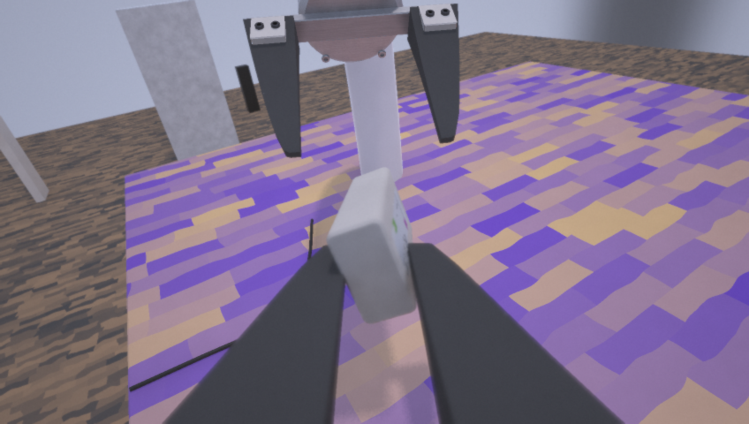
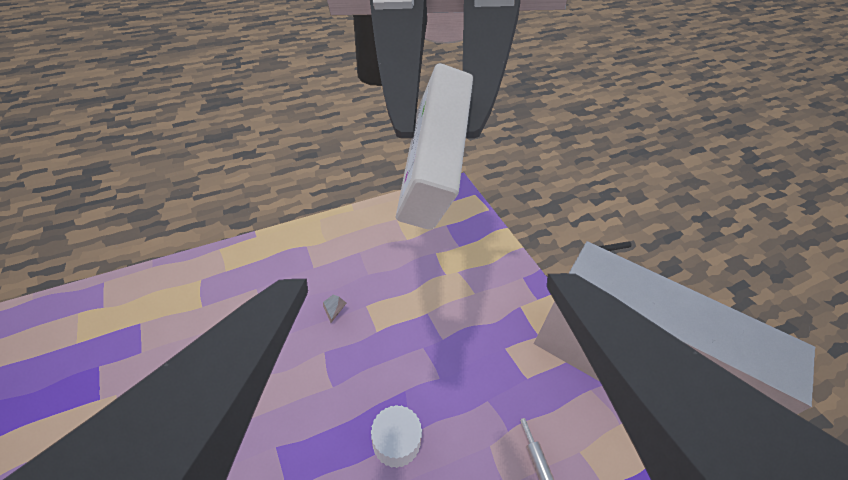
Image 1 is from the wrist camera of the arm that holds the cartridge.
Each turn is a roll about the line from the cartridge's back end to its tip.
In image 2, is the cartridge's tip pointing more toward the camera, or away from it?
Toward
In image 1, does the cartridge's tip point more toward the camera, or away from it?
Away
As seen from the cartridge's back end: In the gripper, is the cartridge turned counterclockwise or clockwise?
Counterclockwise
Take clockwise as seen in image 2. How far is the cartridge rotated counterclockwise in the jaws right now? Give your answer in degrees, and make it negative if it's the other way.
-21
